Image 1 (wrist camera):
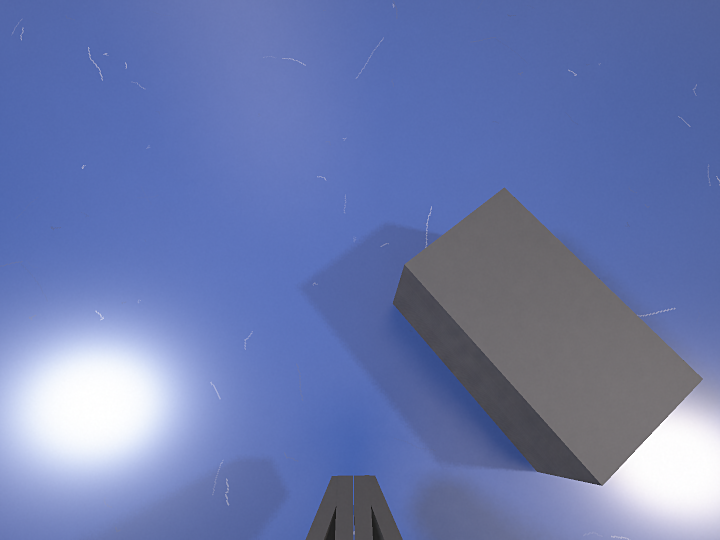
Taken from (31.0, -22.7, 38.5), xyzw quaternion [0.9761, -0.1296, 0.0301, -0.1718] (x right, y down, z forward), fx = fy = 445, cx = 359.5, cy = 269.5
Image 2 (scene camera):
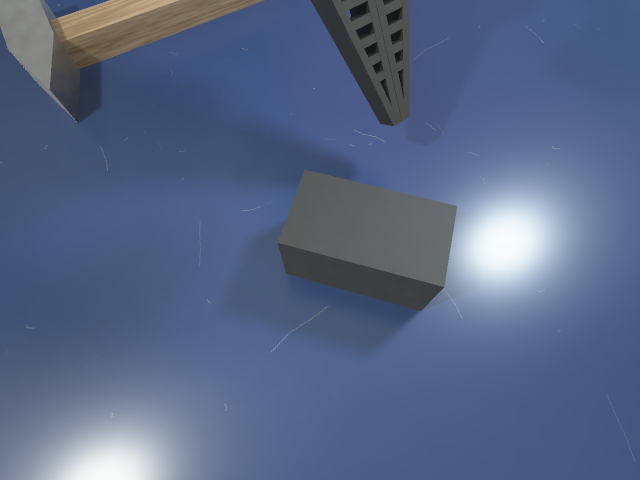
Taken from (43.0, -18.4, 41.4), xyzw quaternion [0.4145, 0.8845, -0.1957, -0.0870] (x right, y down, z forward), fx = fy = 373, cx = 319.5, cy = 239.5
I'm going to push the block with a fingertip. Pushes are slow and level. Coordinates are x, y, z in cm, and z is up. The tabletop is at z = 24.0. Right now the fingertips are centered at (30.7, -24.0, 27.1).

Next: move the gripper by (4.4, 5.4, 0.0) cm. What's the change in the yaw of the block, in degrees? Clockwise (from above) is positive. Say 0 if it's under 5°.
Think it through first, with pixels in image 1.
The push goes from (353, 495) to (455, 242).
In image 1, it goes mostly up.
The center of mass is at (521, 334). Projected to the push's height, it's at (537, 325).
The push's line passes left of the center of mass.
Pushing up, left of the center of mass, turns it clockwise.
Answer: 30
